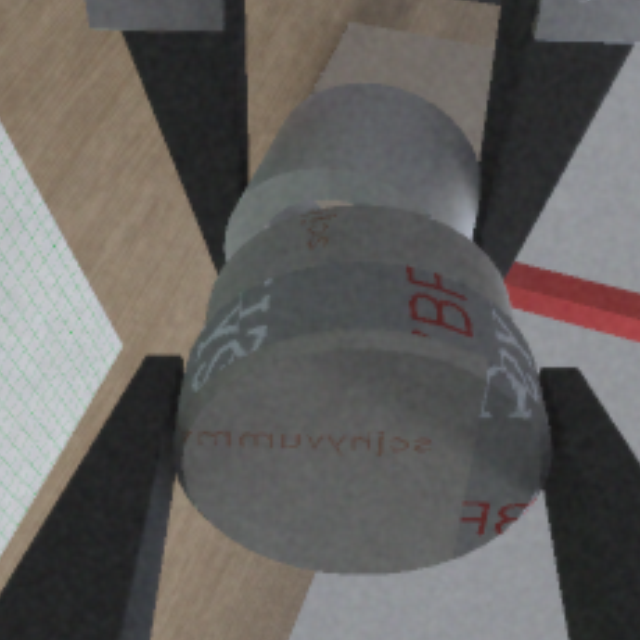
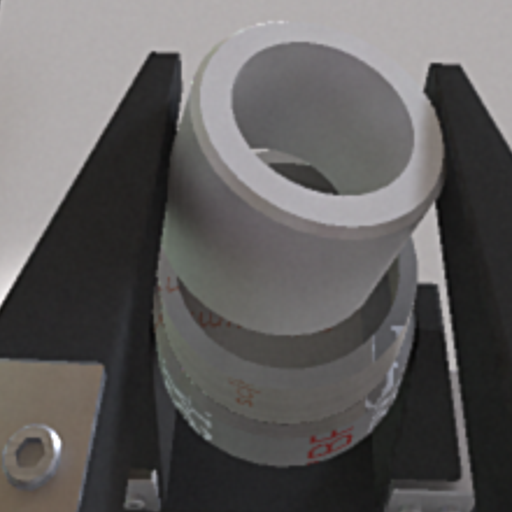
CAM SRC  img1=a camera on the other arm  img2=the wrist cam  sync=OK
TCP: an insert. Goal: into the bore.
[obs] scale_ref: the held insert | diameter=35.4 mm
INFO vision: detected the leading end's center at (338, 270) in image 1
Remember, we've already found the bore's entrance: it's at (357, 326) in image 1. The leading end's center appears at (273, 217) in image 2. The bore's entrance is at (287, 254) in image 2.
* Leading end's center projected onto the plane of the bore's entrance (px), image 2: (270, 258)
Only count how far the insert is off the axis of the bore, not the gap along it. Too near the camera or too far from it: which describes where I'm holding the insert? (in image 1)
Too near the camera.
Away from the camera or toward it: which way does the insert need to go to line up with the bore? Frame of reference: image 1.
away
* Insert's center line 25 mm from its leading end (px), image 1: (374, 176)
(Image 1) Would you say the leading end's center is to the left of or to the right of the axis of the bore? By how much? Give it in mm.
Left, 2.7 mm
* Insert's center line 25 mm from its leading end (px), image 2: (323, 114)
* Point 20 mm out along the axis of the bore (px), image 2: (293, 178)
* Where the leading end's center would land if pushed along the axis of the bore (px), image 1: (338, 322)
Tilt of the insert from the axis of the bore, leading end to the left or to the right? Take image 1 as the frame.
Left
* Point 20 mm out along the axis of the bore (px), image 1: (356, 237)
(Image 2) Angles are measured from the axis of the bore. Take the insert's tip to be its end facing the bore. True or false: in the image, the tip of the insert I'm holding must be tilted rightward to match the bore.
True
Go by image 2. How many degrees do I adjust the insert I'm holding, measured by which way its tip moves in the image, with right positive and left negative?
14°
